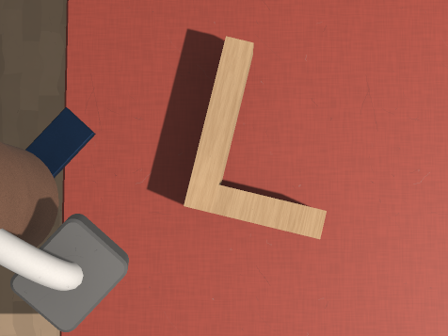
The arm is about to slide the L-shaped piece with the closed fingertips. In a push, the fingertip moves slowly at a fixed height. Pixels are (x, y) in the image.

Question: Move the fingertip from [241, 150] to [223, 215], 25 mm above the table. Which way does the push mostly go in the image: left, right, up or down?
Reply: down

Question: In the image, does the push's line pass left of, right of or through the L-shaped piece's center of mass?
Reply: Through it

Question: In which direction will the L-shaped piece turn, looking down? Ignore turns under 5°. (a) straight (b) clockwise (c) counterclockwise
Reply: a
